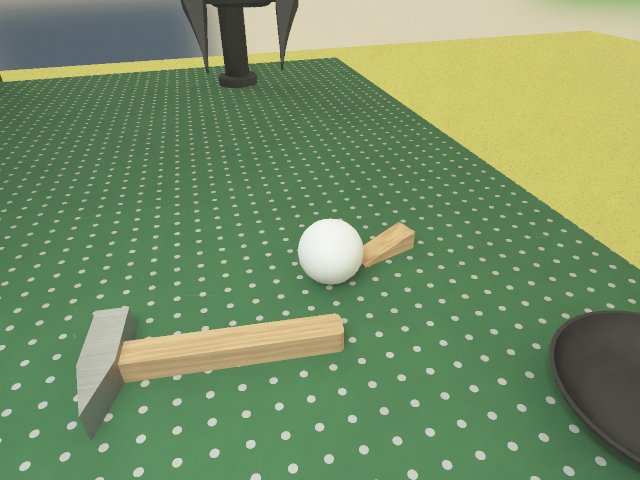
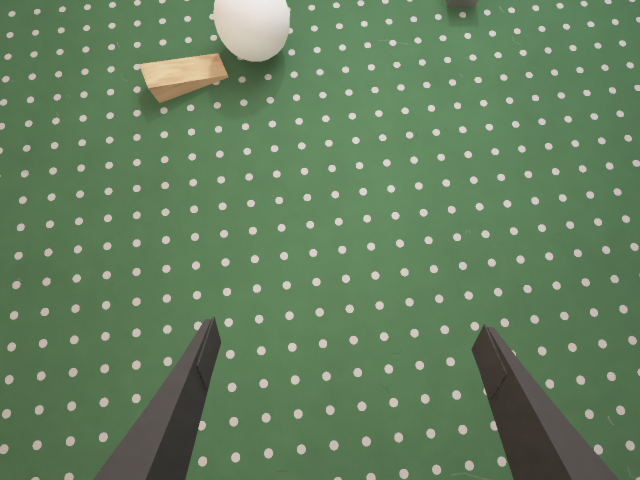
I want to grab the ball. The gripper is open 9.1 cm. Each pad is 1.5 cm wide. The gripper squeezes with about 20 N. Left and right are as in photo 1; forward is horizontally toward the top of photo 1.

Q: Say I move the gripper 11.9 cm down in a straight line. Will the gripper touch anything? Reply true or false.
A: false
